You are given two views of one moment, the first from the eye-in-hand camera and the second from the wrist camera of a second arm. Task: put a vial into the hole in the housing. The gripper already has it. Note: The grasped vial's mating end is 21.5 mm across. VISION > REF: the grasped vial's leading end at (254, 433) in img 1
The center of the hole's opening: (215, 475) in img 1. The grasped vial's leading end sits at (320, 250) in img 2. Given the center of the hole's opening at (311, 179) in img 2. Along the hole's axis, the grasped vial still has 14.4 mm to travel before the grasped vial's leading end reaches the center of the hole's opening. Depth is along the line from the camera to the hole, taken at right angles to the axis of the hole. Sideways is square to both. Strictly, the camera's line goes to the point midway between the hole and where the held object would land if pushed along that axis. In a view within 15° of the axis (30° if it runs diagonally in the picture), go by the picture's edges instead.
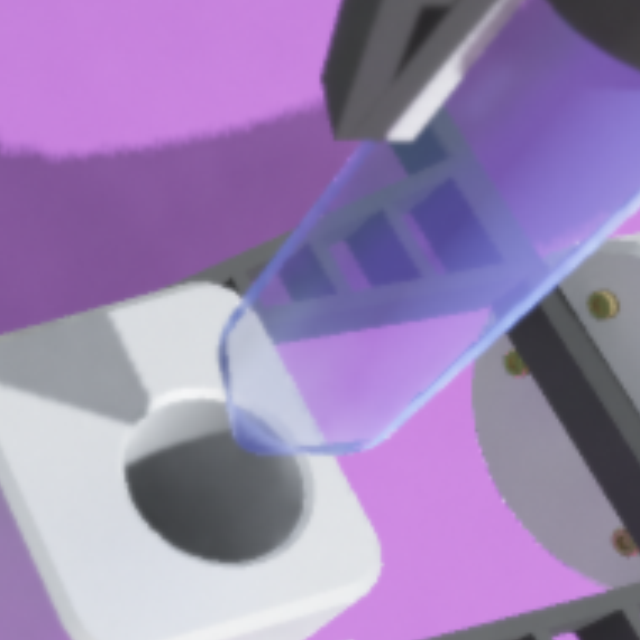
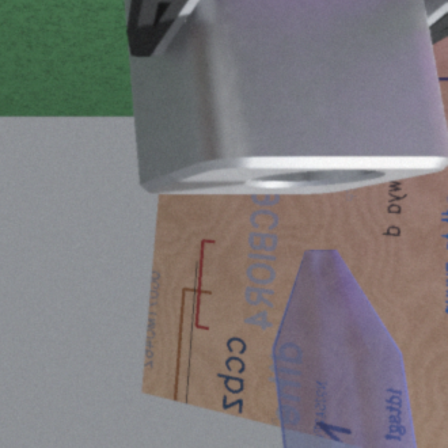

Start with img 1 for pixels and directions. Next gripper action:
It's lined up and straight, so slide it straight in.
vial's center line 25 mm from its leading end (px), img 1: (333, 346)
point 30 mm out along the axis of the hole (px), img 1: (301, 381)
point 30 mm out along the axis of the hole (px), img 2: (331, 331)
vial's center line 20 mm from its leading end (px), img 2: (334, 354)
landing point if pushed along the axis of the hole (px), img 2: (311, 179)
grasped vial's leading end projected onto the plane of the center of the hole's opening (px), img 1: (215, 475)
